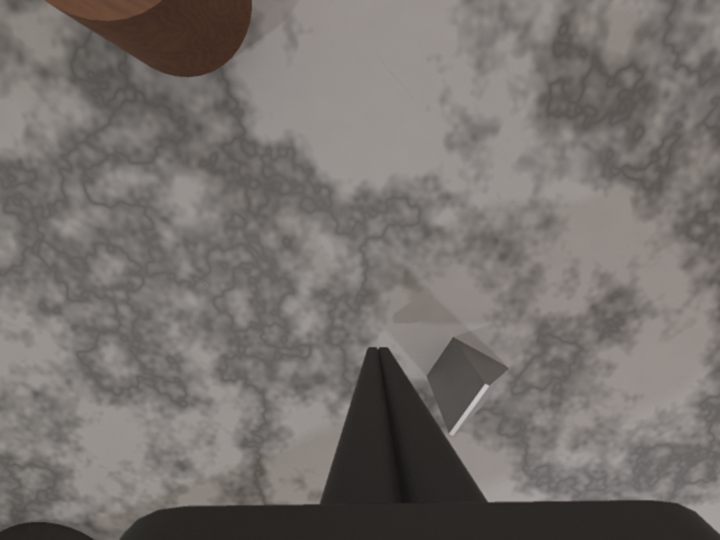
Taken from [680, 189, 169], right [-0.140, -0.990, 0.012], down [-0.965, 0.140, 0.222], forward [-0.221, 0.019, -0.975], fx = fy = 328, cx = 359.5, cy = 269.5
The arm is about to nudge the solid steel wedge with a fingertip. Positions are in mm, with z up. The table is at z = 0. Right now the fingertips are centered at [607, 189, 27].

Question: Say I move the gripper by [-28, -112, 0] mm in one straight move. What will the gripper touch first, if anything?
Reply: The solid steel wedge
